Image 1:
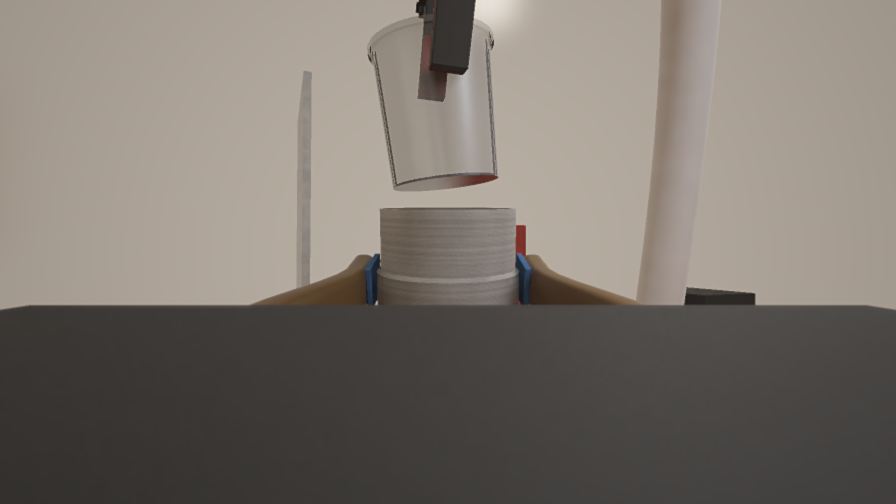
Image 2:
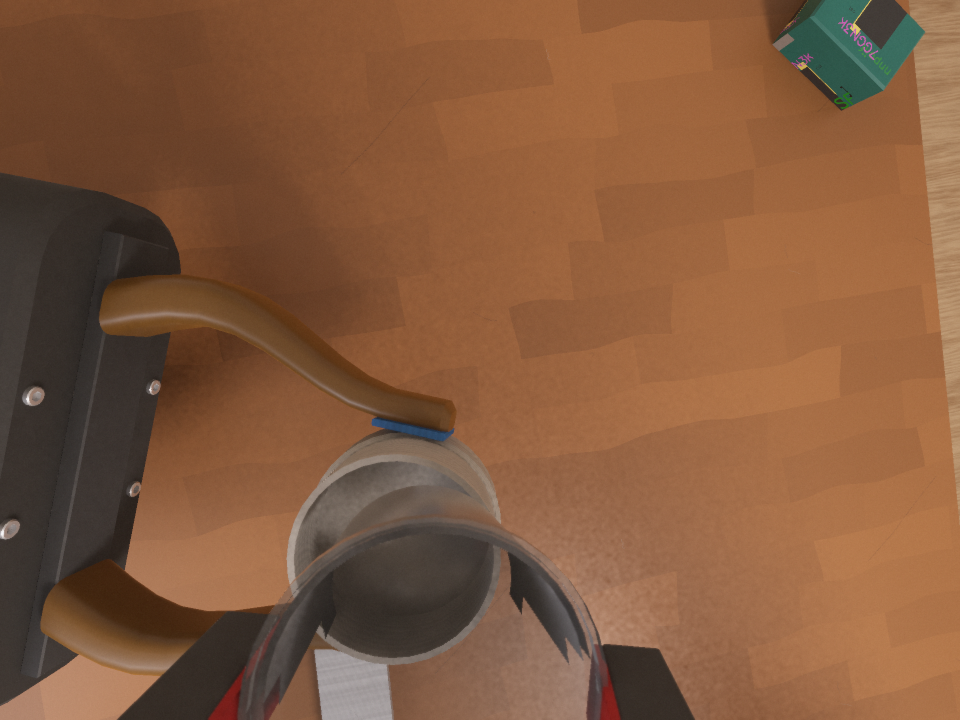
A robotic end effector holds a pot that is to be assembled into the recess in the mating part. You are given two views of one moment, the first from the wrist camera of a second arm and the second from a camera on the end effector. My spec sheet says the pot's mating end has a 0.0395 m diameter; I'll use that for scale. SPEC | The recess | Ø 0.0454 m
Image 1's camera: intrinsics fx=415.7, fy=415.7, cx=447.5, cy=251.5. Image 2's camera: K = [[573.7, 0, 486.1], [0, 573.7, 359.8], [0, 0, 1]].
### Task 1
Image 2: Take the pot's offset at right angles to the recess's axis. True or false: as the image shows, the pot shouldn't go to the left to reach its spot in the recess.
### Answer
False

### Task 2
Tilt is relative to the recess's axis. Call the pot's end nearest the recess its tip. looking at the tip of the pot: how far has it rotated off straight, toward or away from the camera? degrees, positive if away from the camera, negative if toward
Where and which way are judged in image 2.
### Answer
+6.6°

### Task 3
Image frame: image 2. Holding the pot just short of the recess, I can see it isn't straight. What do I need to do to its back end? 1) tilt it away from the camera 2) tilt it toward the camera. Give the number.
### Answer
1

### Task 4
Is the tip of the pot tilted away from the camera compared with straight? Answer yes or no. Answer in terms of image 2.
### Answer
yes

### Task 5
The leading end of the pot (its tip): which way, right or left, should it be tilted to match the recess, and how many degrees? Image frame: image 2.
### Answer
Right, 3.7°
